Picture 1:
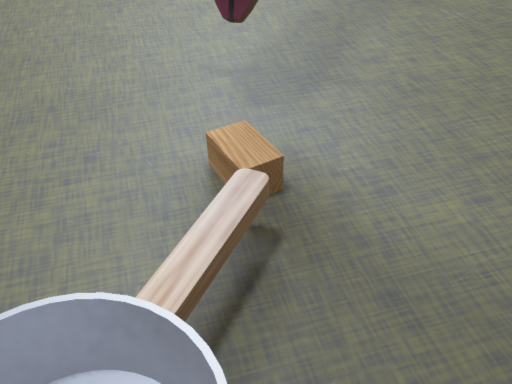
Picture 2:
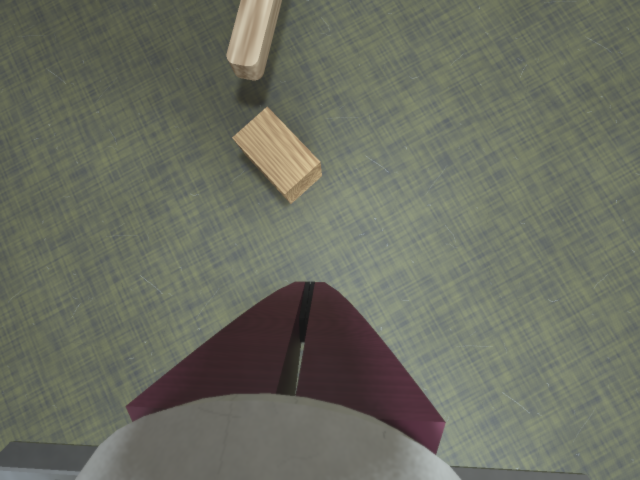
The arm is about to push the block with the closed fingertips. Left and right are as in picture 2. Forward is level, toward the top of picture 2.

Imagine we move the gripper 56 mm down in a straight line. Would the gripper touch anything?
No
